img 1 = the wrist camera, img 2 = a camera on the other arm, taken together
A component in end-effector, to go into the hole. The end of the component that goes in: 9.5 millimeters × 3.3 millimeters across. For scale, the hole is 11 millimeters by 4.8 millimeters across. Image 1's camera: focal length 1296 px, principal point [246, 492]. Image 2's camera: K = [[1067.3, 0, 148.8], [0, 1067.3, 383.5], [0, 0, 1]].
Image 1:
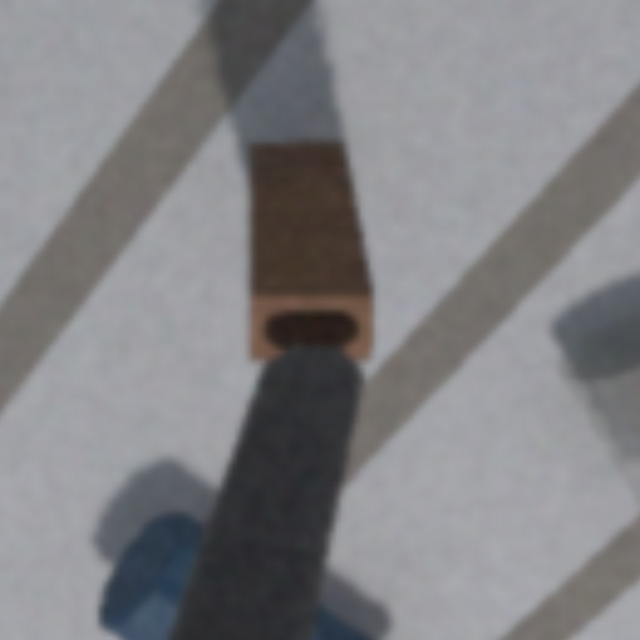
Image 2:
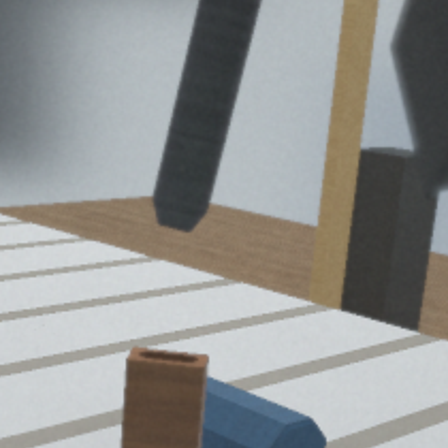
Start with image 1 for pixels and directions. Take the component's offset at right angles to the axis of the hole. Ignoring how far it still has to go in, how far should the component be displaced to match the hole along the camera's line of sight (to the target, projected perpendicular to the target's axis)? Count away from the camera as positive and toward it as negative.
+10 mm
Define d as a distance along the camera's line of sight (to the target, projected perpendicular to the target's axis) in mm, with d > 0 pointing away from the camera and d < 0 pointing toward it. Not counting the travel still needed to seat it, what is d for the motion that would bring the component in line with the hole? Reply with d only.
10
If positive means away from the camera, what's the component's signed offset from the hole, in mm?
-10 mm
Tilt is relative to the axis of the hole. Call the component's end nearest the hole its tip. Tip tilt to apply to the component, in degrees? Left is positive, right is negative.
+9.5°
